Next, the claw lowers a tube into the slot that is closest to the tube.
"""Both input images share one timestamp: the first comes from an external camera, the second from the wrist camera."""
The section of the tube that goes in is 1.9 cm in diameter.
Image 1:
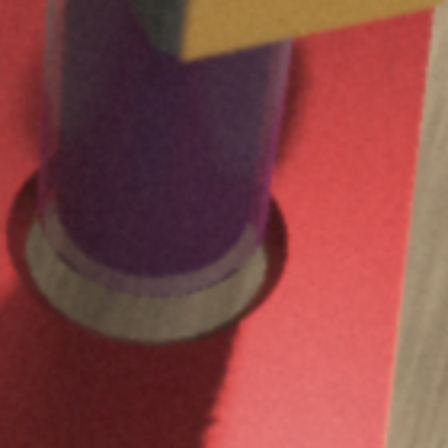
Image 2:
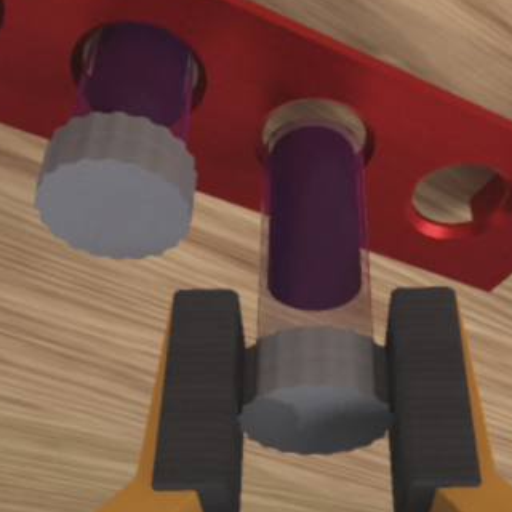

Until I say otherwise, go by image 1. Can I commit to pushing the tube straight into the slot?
Yes. It's lined up and straight, so guide it straight in.
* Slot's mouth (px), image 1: (147, 235)
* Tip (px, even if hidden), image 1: (151, 218)
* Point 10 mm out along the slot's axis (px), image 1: (155, 152)
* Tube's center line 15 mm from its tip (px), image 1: (163, 90)
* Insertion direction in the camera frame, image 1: [-0.05, 0.67, 0.74]
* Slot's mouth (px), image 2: (314, 145)
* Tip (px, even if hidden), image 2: (313, 150)
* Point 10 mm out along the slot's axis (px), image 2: (314, 182)
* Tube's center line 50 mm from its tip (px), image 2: (315, 377)
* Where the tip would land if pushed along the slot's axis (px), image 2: (313, 144)
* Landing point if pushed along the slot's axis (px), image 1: (149, 232)

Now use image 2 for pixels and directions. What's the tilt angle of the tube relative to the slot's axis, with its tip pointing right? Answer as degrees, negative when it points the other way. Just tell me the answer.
0.0
